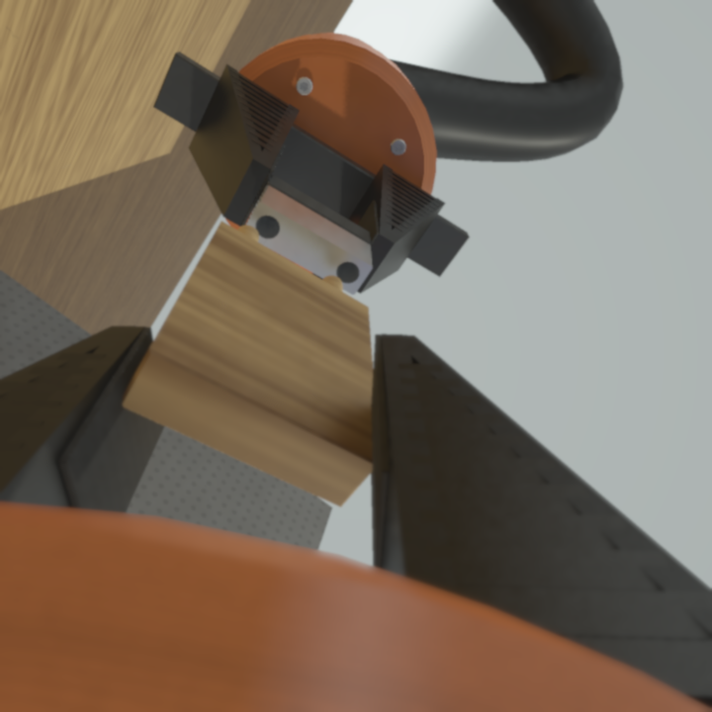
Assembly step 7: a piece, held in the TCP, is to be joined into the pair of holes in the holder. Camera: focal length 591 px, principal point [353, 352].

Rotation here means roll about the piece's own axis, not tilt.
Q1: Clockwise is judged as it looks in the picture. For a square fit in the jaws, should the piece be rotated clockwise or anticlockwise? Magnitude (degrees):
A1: 31° anticlockwise
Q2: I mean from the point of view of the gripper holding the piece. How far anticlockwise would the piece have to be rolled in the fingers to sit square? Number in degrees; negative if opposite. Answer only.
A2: 31
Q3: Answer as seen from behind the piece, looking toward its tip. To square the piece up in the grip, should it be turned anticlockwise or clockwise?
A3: Anticlockwise
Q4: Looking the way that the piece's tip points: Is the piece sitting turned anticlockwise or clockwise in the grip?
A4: Clockwise
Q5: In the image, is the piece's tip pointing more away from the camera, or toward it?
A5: Away
